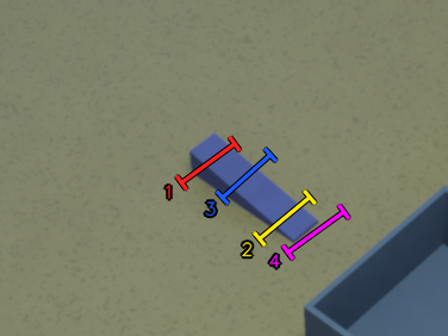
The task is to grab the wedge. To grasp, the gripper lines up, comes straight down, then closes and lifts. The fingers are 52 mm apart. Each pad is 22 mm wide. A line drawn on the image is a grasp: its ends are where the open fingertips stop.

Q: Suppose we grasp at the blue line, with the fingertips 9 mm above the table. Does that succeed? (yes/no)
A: yes
